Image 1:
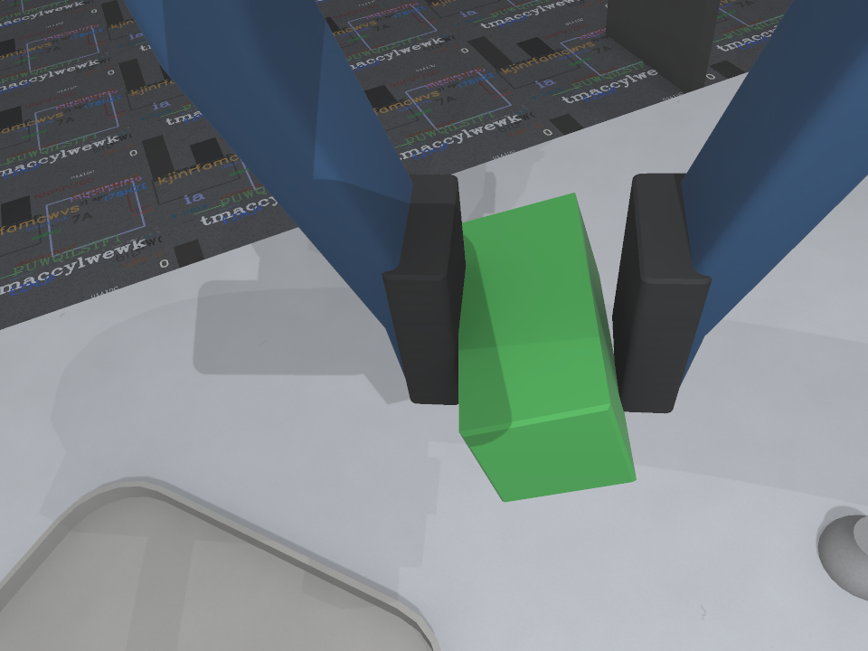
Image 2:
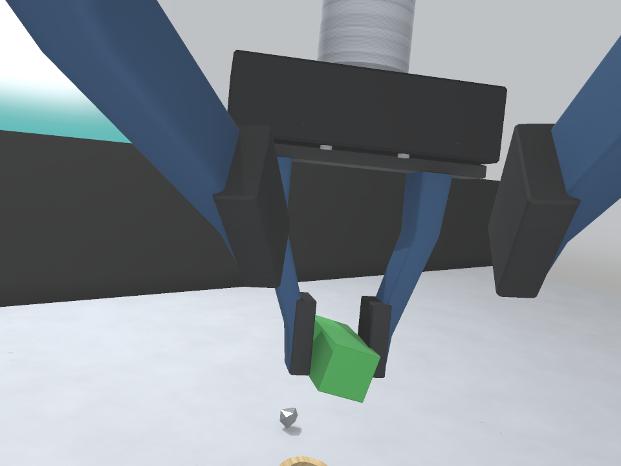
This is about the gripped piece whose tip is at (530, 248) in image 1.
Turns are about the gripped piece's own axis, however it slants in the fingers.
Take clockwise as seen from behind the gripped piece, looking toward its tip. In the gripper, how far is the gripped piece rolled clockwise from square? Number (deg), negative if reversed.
-15.4

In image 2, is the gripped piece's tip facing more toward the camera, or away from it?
toward

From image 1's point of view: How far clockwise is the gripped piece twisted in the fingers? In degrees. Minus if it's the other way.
-15.4
